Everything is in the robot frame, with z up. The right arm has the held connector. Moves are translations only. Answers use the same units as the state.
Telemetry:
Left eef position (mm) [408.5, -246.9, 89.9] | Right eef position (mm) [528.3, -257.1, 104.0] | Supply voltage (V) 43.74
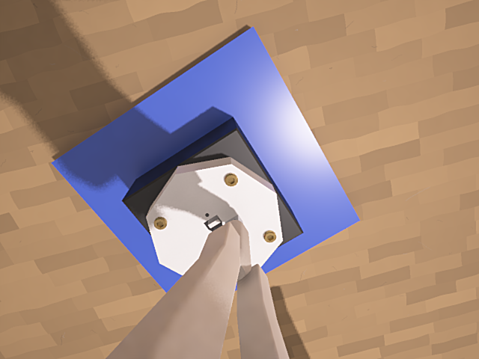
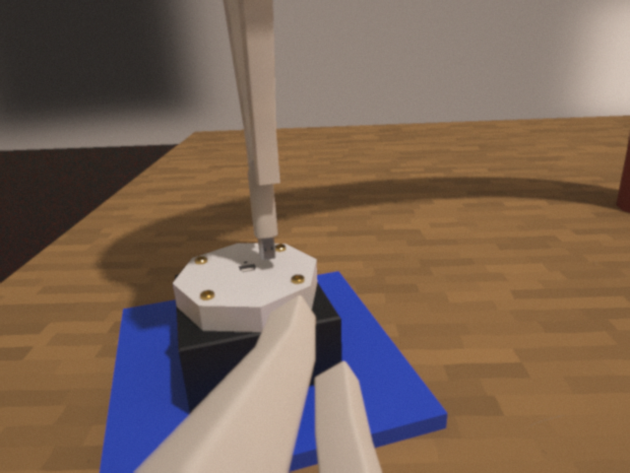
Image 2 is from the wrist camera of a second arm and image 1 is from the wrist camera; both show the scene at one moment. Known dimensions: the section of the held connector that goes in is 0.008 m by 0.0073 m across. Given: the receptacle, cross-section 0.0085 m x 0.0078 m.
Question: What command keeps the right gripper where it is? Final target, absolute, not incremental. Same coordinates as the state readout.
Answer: [528.3, -257.1, 104.0]

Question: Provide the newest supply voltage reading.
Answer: 43.74 V

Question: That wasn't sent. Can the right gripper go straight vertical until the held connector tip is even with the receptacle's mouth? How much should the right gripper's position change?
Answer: [0.0, 0.0, -5.6]
